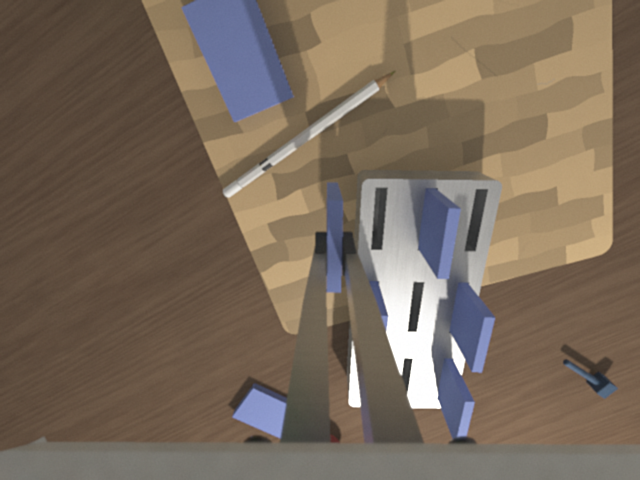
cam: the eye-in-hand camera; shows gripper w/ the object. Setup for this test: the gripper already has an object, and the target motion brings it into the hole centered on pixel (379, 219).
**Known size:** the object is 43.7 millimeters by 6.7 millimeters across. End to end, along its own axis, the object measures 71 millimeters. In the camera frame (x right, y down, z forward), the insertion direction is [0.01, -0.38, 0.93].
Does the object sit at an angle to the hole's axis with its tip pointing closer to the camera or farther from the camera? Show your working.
If it were straight, the object would be seen about 18° from end-on
It's seen about 12° from end-on
Its tail end leans 18 - 12 = 6° closer to the camera, so its tip points farther from the camera
Answer: farther

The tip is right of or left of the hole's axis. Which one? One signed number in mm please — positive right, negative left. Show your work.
Tip at (331, 216), hole at (379, 219)
Gap along the axis ≈ 9.0 mm
Pushed straight in, it lands at (331, 211)
Its miss has a component of 43.8 px left
Scale that way ≈ 1.48 px/mm
Offset = 43.8 / 1.48 = 29.6 mm
Answer: -29.6

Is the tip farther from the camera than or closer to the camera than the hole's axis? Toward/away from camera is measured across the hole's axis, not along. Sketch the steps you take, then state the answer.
Tip at (331, 216), hole at (379, 219)
Gap along the axis ≈ 9.0 mm
Pushed straight in, it lands at (331, 211)
Its miss has a component of 20.8 px closer to the camera
Scale that way ≈ 1.39 px/mm
Offset = 20.8 / 1.39 = 15.0 mm
Answer: closer

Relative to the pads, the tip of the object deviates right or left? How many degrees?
right, 1°
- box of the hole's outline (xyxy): [370, 187, 387, 250]
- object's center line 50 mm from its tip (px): (333, 236)
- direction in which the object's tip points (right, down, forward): [0.01, -0.27, 0.96]
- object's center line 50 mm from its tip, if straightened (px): (334, 246)
